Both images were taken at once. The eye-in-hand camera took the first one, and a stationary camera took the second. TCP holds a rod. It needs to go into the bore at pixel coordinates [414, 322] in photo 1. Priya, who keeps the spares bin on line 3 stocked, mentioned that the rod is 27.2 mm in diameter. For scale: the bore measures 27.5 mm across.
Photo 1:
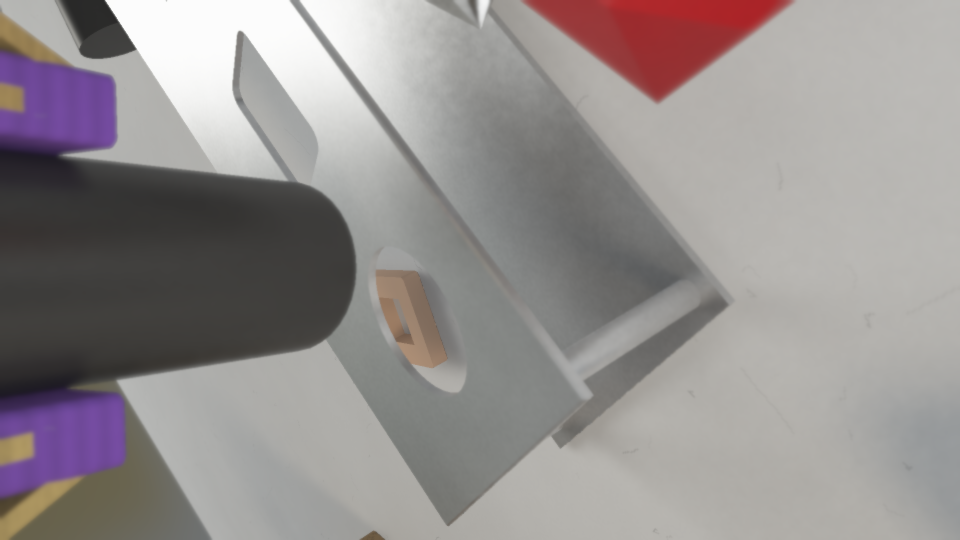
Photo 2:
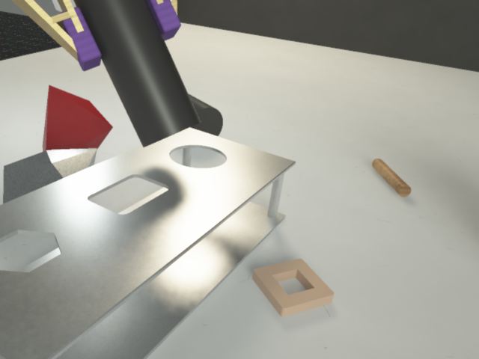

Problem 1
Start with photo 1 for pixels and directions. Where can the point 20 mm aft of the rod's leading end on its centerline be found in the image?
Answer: [189, 269]

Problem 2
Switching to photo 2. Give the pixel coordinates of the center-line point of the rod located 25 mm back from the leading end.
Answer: [147, 80]

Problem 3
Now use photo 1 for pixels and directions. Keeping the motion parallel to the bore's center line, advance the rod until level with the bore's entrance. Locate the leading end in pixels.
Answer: [364, 234]

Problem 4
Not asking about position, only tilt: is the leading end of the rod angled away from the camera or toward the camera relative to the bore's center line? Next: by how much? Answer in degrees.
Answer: 31.9 degrees away

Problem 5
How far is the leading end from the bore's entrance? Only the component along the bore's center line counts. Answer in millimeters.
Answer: 15 mm

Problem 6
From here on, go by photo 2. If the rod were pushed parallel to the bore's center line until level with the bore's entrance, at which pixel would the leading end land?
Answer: [170, 165]

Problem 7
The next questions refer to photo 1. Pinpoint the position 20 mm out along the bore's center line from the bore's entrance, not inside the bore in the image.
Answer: [310, 376]

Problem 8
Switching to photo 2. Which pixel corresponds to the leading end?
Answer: [172, 134]

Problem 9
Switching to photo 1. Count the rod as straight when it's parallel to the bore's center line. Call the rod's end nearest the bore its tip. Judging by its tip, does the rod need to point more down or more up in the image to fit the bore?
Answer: up

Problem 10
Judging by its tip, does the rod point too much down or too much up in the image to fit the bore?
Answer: down

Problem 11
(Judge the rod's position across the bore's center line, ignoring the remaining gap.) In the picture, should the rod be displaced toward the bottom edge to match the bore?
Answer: Yes

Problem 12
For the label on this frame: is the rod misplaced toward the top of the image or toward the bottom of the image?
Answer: Top

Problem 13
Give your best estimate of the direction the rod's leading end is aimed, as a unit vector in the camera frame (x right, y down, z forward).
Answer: [0.47, -0.02, 0.88]

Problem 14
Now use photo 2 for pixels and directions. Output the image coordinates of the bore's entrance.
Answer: [198, 156]

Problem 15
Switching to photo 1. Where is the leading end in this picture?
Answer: [287, 266]

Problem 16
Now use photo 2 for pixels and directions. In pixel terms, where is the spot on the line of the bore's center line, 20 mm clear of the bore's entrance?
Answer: [201, 116]

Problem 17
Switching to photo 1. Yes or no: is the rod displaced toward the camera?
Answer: No

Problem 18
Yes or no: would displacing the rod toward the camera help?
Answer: Yes

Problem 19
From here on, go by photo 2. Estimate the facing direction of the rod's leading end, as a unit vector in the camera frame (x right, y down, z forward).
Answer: [0.40, 0.90, 0.16]
